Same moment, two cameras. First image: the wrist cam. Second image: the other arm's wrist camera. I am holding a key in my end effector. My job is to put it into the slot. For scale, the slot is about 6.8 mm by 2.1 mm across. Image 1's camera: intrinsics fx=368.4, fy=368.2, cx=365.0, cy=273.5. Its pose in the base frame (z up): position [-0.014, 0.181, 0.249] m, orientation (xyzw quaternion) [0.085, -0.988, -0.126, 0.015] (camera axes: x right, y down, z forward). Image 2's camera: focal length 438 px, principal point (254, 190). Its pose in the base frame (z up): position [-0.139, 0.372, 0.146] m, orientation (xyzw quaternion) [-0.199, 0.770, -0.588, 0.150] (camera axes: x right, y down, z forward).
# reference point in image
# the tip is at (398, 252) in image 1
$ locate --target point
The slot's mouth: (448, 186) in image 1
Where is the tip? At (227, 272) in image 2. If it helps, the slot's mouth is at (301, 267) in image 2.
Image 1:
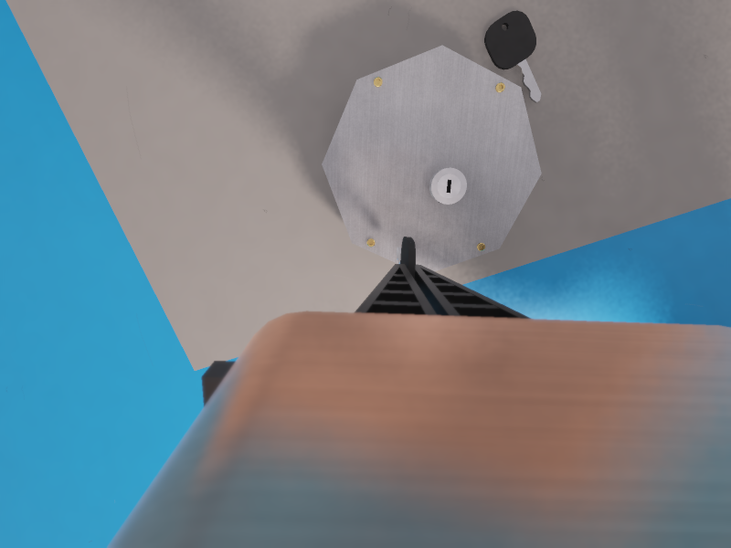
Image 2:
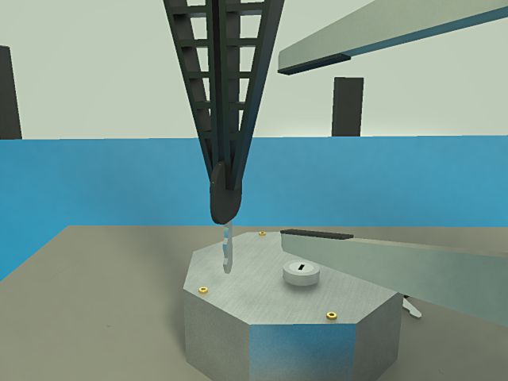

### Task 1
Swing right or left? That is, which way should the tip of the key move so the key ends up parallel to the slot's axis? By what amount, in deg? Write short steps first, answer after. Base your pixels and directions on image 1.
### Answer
Tip at (398, 252)
20 mm back along its center line: (402, 260)
If it were straight, that would be at (401, 260)
The difference has a component of 0.1 px right
At about 2.08 px/mm, that's 0.1 / 2.08 = 0.0 mm
Its tail end leans asin(0.0 / 20) = 0° that way
Answer: 0°

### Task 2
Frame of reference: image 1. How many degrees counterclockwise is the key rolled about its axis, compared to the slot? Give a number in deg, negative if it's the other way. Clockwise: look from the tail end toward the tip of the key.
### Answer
0

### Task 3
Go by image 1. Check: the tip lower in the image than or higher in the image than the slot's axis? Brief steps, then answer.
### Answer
Tip at (398, 252), slot at (448, 186)
Gap along the axis ≈ 8.2 mm
Pushed straight in, it lands at (396, 249)
Its miss has a component of 62.9 px toward the bottom of the picture
Scale that way ≈ 1.85 px/mm
Offset = 62.9 / 1.85 = 34.0 mm
Answer: Lower
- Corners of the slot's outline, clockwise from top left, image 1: (447, 179), (451, 179), (450, 192), (446, 192)
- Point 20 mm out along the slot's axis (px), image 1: (458, 187)
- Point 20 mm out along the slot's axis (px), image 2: (302, 231)
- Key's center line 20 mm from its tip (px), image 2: (227, 232)
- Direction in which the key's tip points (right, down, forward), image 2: [-0.01, 0.96, 0.27]
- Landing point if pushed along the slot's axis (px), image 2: (228, 288)

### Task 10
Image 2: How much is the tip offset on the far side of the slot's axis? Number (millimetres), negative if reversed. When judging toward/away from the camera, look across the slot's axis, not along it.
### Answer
-24.5
